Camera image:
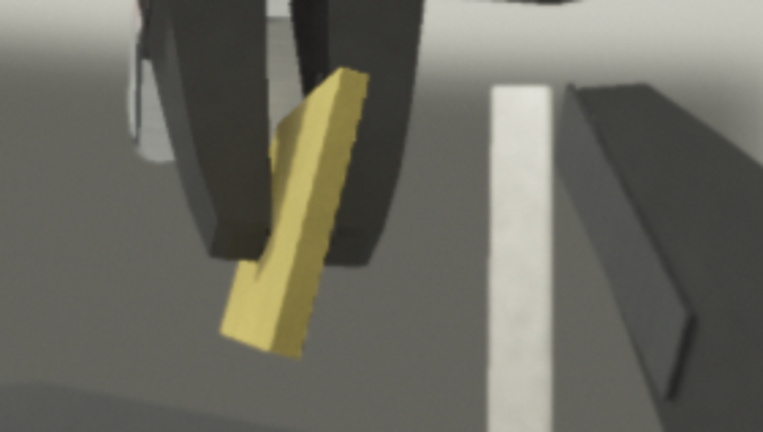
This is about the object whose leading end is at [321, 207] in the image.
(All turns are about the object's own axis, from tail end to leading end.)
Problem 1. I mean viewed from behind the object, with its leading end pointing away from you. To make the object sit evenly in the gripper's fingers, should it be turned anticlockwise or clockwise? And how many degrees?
Clockwise, 13°
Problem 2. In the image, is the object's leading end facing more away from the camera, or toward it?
Toward
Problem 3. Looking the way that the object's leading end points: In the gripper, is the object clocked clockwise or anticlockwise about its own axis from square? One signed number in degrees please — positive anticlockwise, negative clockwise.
13
